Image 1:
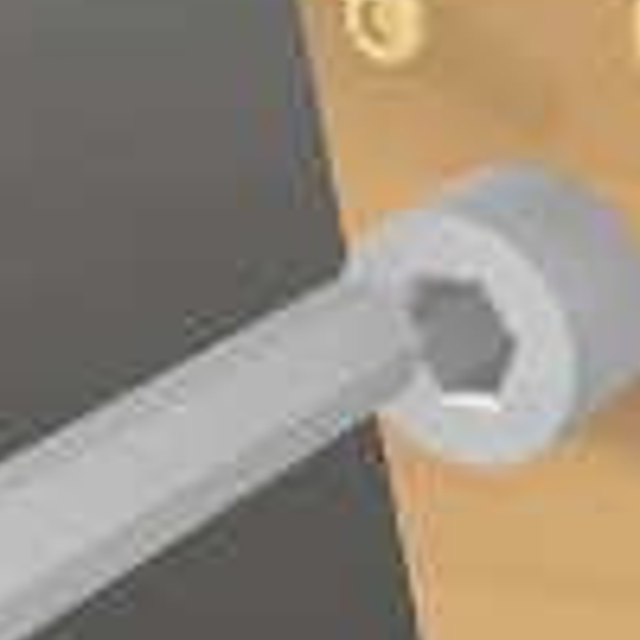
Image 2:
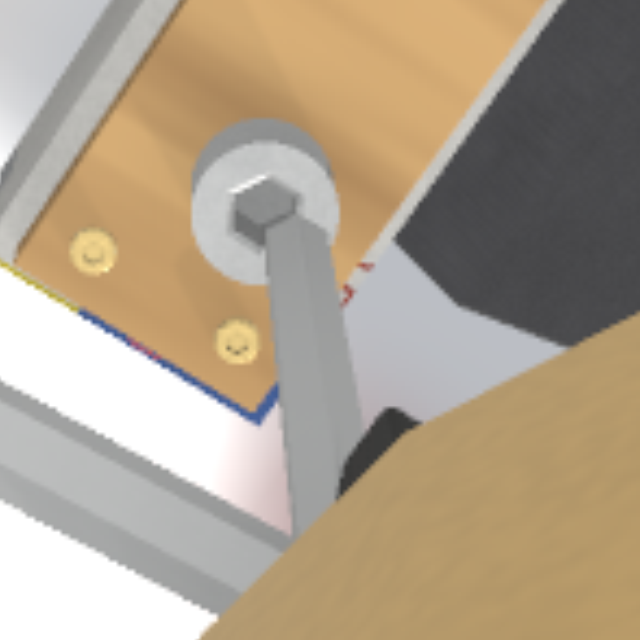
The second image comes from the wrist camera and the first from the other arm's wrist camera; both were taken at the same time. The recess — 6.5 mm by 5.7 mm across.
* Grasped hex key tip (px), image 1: (374, 334)
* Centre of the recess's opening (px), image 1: (454, 342)
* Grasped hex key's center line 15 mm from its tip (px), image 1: (187, 445)
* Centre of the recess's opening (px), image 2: (265, 214)
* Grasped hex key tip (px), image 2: (296, 246)
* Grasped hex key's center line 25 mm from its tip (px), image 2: (309, 341)
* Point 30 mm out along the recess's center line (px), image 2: (277, 327)
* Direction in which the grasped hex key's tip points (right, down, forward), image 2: [-0.02, -0.35, 0.94]
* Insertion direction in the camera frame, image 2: [-0.02, -0.35, 0.94]
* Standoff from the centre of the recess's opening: 1.4 mm
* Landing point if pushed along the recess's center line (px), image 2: (295, 241)
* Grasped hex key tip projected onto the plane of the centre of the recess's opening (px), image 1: (389, 324)
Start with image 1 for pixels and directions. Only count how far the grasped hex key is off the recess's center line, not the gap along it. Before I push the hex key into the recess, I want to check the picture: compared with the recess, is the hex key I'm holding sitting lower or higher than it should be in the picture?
higher
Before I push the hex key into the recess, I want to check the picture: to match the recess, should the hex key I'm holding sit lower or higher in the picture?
lower
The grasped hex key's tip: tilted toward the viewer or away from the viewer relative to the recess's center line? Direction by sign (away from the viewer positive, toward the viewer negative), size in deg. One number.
0
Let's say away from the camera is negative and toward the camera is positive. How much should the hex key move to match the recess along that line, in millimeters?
+2.9 mm
